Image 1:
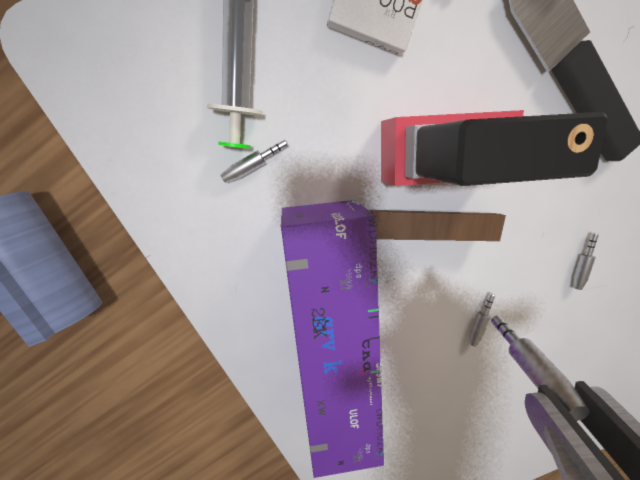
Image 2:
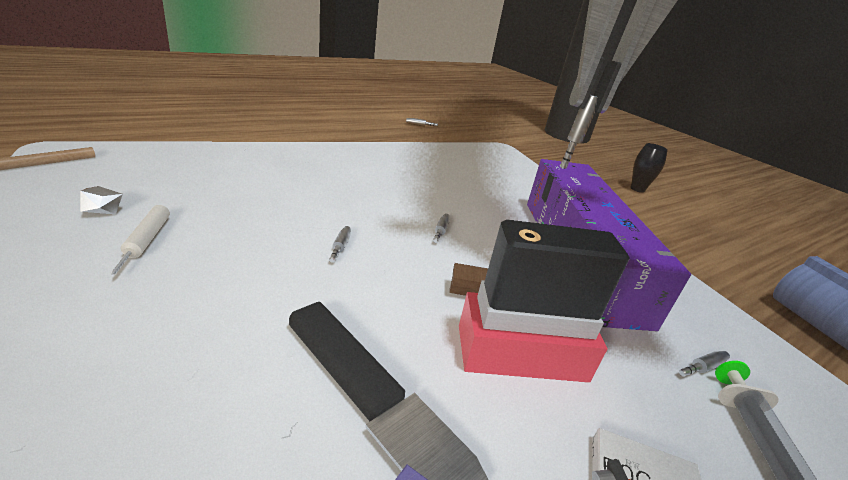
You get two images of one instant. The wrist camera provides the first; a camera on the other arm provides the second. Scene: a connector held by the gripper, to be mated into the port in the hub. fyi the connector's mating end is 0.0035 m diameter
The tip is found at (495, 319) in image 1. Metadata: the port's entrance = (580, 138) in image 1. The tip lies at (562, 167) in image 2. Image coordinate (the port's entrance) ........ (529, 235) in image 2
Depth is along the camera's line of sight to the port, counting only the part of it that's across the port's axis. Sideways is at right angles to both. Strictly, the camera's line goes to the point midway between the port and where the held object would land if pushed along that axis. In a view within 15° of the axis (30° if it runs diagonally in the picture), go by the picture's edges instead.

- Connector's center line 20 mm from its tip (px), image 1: (534, 363)
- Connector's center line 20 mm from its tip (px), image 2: (579, 128)
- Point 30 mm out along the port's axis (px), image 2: (552, 164)
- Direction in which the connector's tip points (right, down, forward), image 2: [-0.25, 0.86, 0.45]
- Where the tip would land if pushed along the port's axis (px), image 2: (557, 183)
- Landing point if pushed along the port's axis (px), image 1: (479, 306)
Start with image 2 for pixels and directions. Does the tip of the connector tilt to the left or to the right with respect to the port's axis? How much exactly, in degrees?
4.4° left
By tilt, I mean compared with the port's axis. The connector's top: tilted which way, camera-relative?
Away from the camera.
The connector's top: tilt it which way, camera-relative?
Toward the camera.
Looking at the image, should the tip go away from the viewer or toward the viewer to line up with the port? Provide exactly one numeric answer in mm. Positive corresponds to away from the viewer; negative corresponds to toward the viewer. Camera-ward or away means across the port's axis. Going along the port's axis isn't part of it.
-62.5
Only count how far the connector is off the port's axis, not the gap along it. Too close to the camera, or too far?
Too far.
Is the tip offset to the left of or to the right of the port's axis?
Right
